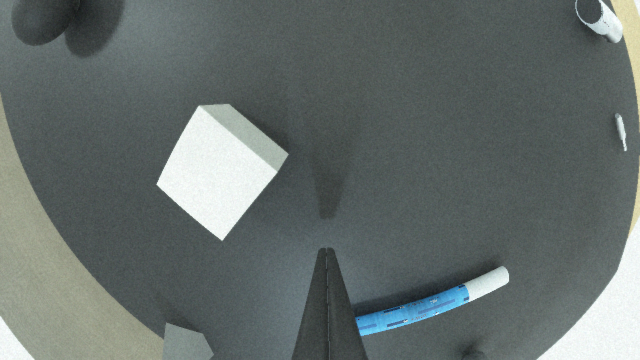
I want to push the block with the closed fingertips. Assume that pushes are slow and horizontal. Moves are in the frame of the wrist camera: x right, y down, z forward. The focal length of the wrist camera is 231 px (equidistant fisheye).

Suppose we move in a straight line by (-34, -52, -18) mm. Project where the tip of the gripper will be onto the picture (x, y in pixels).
(252, 147)

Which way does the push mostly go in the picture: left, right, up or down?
up

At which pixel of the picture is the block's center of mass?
(222, 168)

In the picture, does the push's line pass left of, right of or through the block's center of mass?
Right of it

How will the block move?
It slides, and turns counterclockwise by about 30° (seen from above).
